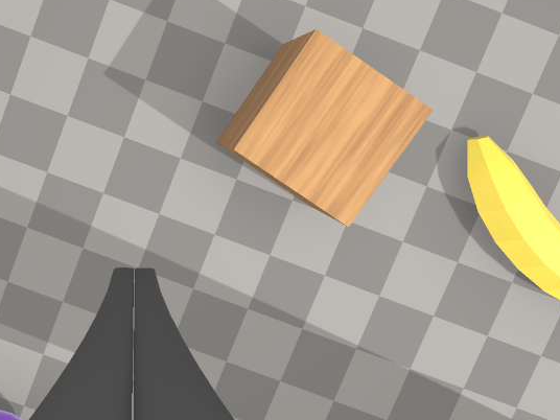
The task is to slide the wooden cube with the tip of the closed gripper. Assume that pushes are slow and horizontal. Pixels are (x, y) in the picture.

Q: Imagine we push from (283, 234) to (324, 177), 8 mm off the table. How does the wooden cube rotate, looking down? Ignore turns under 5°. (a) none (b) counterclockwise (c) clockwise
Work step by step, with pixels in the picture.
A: In the picture, it goes mostly up.
The center of mass is at (313, 127). Projected to the push's height, it's at (300, 126).
The push's line passes right of the center of mass.
Pushing up, right of the center of mass, turns it counterclockwise.
Answer: b
